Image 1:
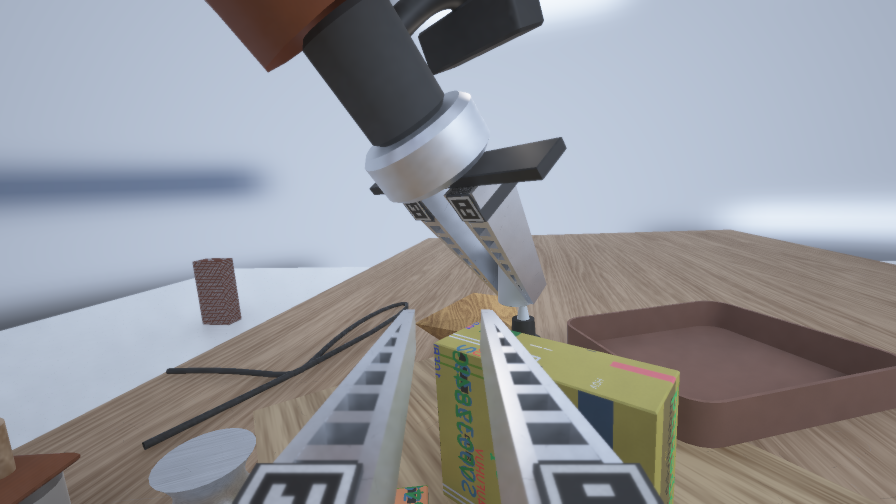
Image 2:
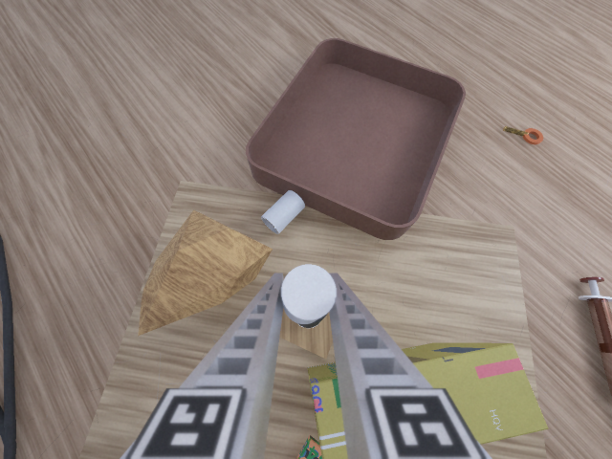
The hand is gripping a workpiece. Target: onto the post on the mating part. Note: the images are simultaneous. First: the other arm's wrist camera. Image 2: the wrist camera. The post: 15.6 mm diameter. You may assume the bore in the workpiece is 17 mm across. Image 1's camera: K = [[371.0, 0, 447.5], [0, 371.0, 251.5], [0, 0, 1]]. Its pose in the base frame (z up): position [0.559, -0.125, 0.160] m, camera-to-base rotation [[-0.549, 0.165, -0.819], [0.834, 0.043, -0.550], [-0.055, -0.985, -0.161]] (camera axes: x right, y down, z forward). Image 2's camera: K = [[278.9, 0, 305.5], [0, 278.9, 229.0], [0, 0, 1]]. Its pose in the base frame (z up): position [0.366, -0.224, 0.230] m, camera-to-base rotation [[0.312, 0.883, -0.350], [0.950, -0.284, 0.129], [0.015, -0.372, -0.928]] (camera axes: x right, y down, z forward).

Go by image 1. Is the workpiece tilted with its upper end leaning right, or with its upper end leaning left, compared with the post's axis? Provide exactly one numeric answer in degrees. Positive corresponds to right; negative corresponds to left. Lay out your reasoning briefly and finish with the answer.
Bottom at [514, 301]
10 mm back along its center line: [514, 286]
If it were straight, that would be at [514, 286]
The difference has a component of 0.4 px right
At about 1.62 px/mm, that's 0.4 / 1.62 = 0.2 mm
Its upper end leans asin(0.2 / 10) = 1° that way, so its bottom points left
Answer: 1
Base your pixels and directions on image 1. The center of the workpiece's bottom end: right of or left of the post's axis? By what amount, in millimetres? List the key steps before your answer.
Bottom at [514, 301], post at [522, 304]
Gap along the axis ≈ 1.9 mm
Pushed straight on, it lands at [514, 304]
Its miss has a component of 8.0 px left
Scale that way ≈ 1.61 px/mm
Offset = 8.0 / 1.61 = 5.0 mm
Answer: left, 5.0 mm
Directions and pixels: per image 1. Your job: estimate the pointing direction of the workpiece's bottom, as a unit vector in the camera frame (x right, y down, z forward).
[0.04, 0.98, 0.20]
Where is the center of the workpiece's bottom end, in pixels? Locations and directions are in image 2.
[304, 302]
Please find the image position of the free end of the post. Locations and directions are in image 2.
[311, 296]
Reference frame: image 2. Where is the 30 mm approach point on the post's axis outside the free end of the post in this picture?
[314, 285]
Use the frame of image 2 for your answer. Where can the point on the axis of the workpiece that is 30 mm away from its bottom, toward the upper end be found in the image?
[308, 292]
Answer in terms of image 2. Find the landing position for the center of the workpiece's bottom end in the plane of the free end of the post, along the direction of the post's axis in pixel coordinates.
[304, 302]
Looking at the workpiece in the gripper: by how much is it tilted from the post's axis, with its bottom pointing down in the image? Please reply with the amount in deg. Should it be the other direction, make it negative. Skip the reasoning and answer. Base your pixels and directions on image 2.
-1
